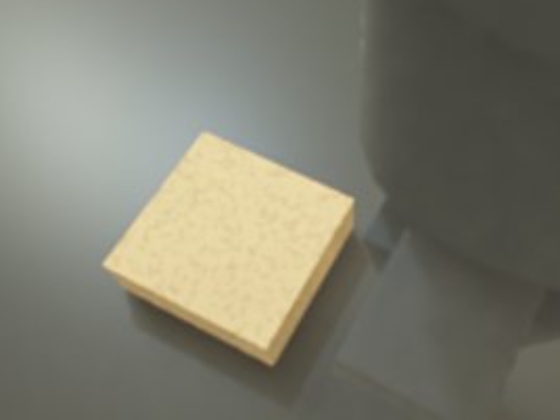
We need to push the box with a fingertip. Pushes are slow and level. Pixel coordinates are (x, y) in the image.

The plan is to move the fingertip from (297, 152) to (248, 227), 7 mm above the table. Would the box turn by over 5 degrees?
No
